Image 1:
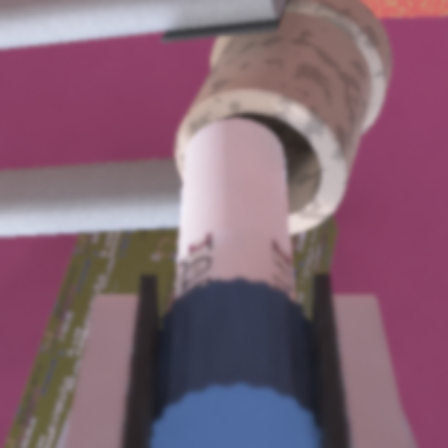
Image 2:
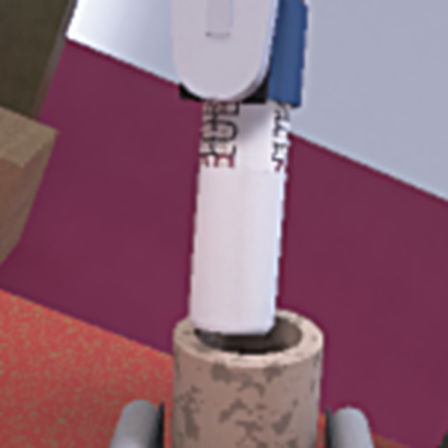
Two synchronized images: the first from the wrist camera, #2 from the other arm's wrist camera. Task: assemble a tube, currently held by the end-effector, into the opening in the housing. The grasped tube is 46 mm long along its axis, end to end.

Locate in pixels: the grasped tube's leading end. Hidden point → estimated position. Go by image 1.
(234, 156)
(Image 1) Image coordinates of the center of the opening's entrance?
(258, 167)
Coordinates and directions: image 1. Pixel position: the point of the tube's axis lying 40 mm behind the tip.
(235, 397)
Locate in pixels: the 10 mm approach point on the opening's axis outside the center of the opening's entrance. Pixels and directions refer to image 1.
(238, 215)
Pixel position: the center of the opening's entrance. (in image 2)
(249, 332)
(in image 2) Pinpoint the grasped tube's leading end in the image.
(230, 327)
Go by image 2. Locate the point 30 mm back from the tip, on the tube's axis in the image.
(246, 116)
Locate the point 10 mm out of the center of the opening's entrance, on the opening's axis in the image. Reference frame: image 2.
(252, 267)
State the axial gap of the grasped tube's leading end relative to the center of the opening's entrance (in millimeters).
1.6 mm
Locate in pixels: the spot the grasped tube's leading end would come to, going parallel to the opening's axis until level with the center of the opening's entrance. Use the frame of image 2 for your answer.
(230, 337)
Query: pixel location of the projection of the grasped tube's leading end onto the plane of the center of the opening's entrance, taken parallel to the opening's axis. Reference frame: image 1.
(237, 149)
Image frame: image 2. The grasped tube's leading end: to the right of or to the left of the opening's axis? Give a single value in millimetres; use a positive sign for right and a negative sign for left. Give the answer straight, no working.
-2.7
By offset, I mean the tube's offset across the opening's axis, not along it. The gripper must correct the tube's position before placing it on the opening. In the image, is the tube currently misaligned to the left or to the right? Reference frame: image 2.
To the left
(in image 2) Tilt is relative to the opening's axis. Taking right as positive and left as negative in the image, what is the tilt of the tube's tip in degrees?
-2°
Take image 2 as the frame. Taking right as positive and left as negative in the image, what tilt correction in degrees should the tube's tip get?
2°
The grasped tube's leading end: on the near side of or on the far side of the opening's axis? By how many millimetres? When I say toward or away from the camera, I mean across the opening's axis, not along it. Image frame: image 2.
Near side, 2.1 mm
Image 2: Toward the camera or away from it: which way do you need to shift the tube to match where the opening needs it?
Away
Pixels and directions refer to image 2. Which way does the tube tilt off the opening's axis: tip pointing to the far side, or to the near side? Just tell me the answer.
Near side
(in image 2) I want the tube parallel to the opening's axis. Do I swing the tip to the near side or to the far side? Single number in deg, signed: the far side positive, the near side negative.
15
